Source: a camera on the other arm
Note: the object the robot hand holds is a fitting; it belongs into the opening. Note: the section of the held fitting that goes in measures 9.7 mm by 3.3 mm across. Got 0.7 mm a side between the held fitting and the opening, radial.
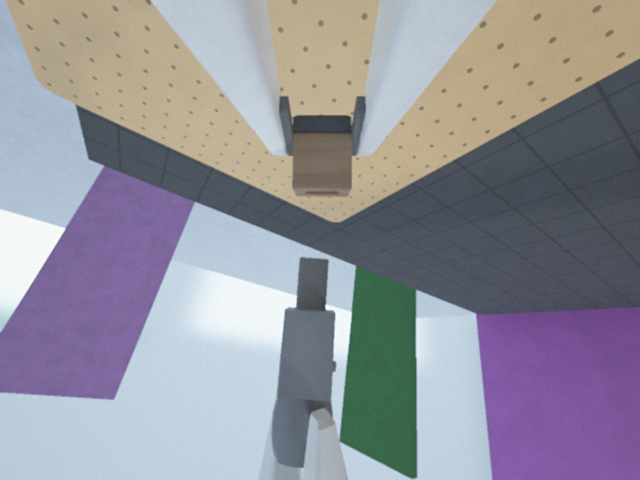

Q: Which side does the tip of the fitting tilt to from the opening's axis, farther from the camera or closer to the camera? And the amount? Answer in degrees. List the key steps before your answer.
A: Tip at [314, 258]
50 mm back along its center line: [302, 427]
If it were straight, that would be at [313, 415]
The difference has a component of 13.6 px closer to the camera
At about 2.05 px/mm, that's 13.6 / 2.05 = 6.6 mm
Its back end leans asin(6.6 / 50) = 8° that way, so its tip points farther from the camera
Final answer: farther, 8°

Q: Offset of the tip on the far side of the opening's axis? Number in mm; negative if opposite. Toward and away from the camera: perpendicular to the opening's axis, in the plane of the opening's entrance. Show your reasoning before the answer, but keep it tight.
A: Tip at [314, 258], opening at [321, 193]
Gap along the axis ≈ 21.3 mm
Pushed straight in, it lands at [314, 194]
Its miss has a component of 1.4 px farther from the camera
Scale that way ≈ 0.65 px/mm
Offset = 1.4 / 0.65 = 2.2 mm
Final answer: 2.2

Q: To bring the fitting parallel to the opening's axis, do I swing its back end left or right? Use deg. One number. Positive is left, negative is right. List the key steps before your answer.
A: Tip at [314, 258]
50 mm back along its center line: [302, 427]
If it were straight, that would be at [313, 415]
The difference has a component of 10.1 px left
At about 3.26 px/mm, that's 10.1 / 3.26 = 3.1 mm
Its back end leans asin(3.1 / 50) = 4° that way, so its tip points right
Final answer: -4

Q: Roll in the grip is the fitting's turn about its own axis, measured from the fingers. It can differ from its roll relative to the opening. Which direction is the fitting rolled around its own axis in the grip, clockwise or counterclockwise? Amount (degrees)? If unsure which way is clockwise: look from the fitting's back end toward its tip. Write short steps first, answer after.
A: Across its tip, its midline runs from [300, 257] to [328, 259]
Square in the fingers, that would run from [301, 256] to [325, 259]
So it's rolled about 30° counterclockwise
Final answer: counterclockwise, 30°

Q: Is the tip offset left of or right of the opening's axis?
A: left

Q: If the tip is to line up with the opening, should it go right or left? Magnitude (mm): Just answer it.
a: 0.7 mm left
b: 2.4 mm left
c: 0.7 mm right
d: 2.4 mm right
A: d

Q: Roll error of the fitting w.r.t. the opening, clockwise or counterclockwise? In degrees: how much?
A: clockwise, 1°
